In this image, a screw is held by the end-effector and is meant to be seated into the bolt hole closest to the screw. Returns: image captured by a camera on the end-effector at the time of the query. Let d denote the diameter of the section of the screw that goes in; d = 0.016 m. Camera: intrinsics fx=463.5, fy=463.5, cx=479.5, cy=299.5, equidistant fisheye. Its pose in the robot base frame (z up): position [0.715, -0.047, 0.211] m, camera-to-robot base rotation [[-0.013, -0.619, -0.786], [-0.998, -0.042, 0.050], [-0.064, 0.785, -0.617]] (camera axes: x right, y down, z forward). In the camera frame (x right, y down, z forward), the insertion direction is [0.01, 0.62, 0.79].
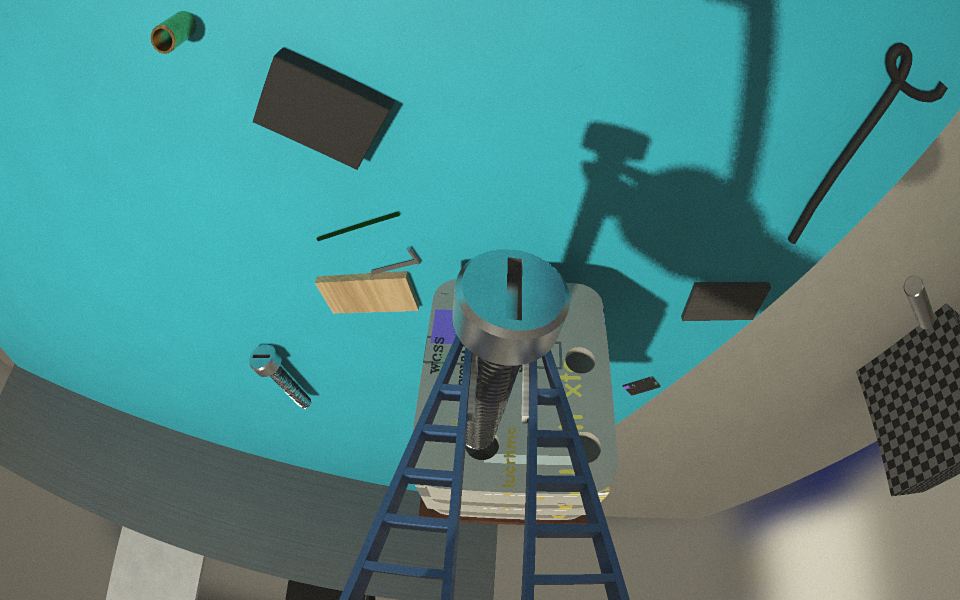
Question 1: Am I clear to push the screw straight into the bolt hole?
No. Swing the screw's rear end 7° left, pivoting on its leading end. Shift the screw 2.2 mm right and 5.3 mm farther from the camera. Then guide it straight in.

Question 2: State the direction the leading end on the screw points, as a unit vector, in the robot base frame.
[-0.99, 0.12, 0.01]

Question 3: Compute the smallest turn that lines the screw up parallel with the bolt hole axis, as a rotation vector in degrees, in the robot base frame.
[0, -1, 7]

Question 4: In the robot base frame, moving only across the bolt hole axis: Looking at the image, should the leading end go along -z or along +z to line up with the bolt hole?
-z

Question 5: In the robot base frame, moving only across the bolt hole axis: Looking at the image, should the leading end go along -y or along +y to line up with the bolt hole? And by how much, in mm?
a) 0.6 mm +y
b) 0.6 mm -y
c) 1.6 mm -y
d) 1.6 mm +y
c

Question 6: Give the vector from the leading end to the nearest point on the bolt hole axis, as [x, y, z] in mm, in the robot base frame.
[0.0, -1.6, -5.4]

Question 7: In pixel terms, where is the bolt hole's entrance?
(482, 444)

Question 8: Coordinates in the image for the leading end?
(477, 433)

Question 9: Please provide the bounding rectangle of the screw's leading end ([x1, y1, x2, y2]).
[460, 418, 493, 448]

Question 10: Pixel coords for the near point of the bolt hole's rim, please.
(482, 460)

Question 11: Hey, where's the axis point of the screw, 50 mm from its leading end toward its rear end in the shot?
(491, 378)

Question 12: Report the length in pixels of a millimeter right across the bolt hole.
2.0

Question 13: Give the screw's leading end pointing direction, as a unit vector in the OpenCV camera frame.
[-0.10, 0.62, 0.78]

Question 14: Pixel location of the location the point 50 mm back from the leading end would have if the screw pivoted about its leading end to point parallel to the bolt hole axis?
(474, 378)

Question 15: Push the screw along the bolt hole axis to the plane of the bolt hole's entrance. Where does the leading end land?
(478, 454)

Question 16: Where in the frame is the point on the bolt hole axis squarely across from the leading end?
(481, 422)
